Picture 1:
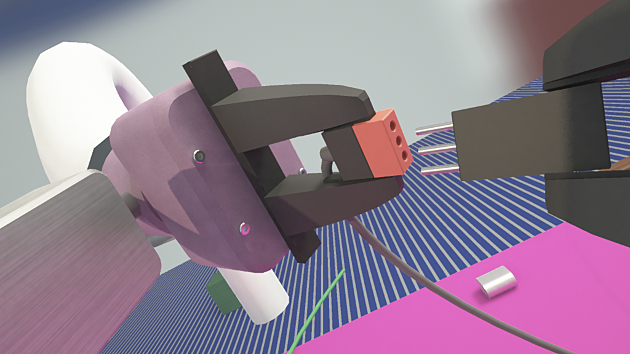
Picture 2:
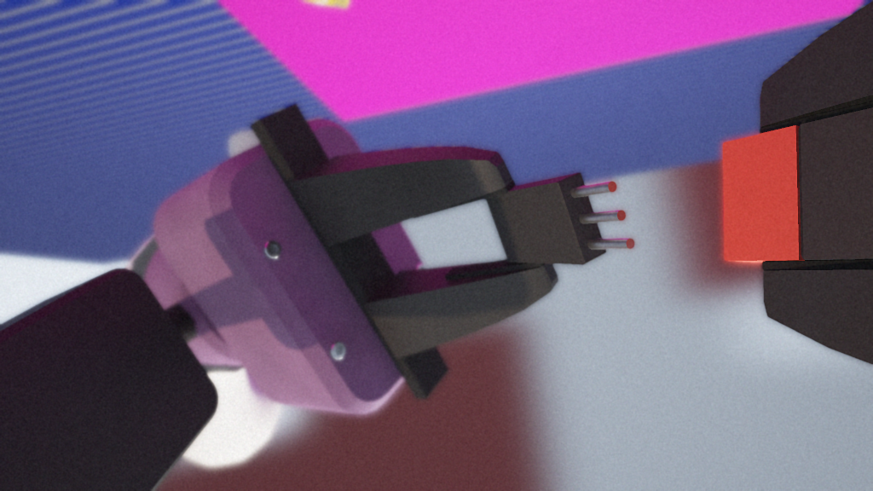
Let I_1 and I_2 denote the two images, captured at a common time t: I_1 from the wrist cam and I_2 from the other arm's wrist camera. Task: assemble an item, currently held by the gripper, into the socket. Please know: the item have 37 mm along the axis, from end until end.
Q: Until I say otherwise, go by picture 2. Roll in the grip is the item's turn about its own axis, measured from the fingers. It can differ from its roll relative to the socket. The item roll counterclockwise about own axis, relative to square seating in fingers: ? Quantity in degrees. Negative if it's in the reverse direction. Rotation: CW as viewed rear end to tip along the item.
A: 10
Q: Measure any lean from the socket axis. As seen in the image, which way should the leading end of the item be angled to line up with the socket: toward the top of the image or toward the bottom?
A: top
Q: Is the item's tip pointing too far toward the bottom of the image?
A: Yes
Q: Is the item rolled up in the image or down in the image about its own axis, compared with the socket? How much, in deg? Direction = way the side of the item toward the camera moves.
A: Down, 25°
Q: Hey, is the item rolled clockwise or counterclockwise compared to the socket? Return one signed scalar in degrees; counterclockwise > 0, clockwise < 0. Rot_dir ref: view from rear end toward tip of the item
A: -25
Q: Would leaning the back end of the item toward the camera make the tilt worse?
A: No
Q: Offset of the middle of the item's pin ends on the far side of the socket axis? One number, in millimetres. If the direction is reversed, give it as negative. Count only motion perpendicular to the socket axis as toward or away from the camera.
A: -12.3
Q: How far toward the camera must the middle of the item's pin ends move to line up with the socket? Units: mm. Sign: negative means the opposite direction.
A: -12.3
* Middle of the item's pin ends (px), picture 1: (419, 151)
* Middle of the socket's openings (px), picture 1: (399, 141)
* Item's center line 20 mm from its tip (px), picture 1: (507, 139)
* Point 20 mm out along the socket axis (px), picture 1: (466, 129)
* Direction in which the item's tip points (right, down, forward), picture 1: [-0.79, 0.10, 0.61]
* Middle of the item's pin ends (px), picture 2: (621, 215)
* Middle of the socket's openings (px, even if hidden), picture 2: (737, 203)
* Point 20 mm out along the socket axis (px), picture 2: (633, 216)
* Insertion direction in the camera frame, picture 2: [0.48, -0.05, -0.88]
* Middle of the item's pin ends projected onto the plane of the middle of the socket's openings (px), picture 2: (687, 207)
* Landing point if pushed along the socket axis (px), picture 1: (379, 157)
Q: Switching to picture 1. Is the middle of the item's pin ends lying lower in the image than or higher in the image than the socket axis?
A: Lower
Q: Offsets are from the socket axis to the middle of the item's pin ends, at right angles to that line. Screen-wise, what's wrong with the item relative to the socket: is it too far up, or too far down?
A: It's too far down on the screen.
